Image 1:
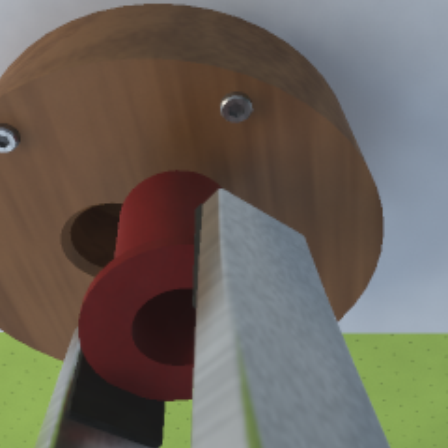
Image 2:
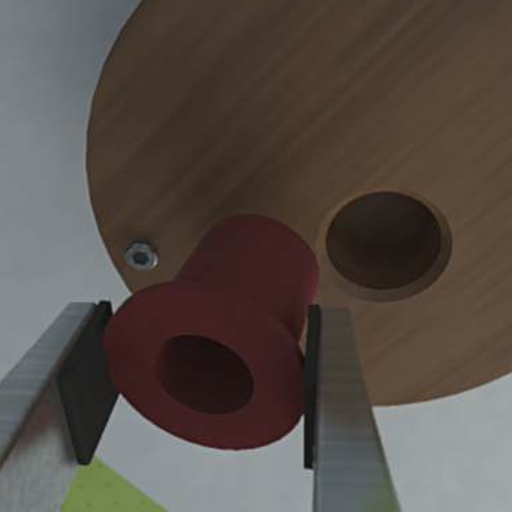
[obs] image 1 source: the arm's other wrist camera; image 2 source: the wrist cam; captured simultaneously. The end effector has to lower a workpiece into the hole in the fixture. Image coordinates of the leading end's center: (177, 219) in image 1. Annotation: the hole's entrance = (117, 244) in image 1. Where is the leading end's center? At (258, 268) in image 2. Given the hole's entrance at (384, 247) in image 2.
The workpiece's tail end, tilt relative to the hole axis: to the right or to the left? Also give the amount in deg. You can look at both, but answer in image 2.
11 deg left
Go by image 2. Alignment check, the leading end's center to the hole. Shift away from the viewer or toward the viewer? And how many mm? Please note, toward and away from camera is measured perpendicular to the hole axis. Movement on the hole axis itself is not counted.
1 mm away
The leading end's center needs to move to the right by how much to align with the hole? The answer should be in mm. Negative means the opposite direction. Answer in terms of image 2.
26
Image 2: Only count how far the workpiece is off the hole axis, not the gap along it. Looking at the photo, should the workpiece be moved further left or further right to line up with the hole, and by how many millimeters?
Further right, 26 mm
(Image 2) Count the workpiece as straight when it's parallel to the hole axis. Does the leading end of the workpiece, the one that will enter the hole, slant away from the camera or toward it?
toward
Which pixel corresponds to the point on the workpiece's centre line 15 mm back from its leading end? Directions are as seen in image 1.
(179, 268)
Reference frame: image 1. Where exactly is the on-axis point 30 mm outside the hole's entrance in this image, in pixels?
(93, 361)
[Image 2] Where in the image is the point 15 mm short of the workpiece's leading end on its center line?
(232, 318)
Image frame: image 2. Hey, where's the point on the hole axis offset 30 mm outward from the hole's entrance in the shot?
(396, 345)
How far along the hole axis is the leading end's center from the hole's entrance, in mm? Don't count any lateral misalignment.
10 mm
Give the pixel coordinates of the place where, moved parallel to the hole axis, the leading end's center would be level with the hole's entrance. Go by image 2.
(264, 240)
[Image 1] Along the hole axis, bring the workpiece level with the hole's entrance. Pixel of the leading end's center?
(179, 187)
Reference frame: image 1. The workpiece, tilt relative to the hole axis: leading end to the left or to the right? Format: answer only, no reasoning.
left
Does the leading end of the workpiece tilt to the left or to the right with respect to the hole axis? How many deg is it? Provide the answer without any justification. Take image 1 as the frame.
4 deg left
